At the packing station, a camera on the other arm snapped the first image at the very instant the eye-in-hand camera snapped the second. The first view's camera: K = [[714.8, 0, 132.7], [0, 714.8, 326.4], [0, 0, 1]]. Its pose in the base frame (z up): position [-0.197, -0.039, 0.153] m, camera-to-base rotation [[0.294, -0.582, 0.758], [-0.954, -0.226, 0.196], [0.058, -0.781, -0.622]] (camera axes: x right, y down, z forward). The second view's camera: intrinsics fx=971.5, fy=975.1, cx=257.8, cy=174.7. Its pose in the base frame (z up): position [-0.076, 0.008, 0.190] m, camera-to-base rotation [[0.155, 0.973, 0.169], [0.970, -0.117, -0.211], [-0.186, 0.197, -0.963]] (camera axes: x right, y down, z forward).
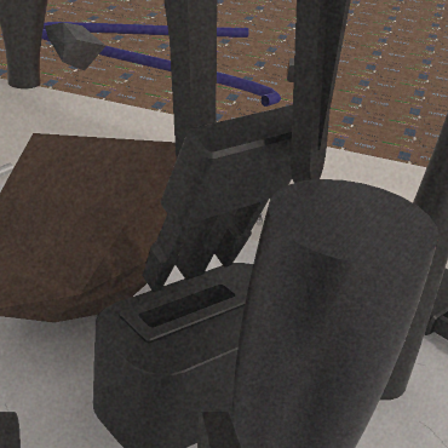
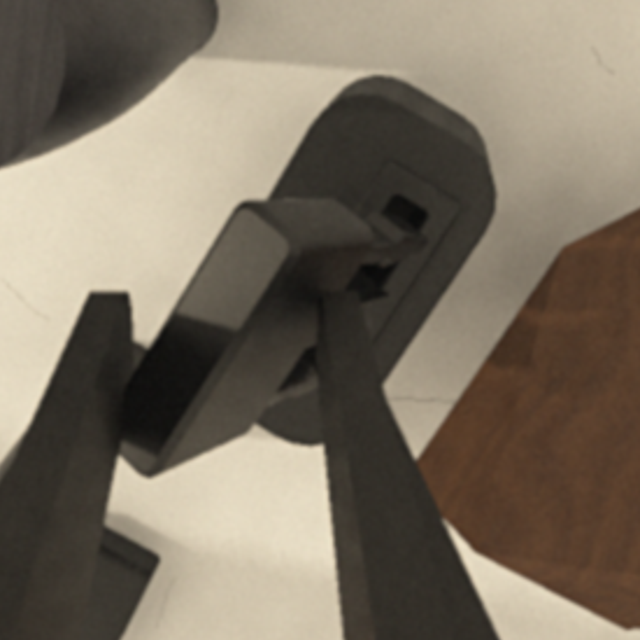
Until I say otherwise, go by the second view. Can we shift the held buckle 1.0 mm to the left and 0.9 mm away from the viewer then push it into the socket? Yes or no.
No. Swing the held buckle's tail end 19.2° to the right and 7.5° away from the viewer, pivoting on its leading end. Then make that move, and guide it straight in.
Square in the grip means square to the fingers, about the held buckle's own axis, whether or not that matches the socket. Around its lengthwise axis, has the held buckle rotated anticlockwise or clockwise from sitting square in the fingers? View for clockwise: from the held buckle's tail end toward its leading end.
clockwise
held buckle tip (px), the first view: (188,269)
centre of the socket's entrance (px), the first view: (188,304)
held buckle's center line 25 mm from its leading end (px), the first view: (216,211)
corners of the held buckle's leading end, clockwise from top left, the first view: (141,274), (220,248), (232,264), (153,292)
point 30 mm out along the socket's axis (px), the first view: (199,216)
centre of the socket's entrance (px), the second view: (364,277)
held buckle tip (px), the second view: (365,297)
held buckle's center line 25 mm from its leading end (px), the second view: (300,315)
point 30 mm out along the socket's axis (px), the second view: (348,339)
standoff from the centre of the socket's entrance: 12.6 mm
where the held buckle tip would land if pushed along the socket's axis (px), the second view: (371,274)
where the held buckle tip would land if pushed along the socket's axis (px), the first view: (183,304)
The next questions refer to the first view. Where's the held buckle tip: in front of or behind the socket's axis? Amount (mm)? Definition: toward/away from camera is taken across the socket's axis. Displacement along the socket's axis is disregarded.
in front, 0.2 mm
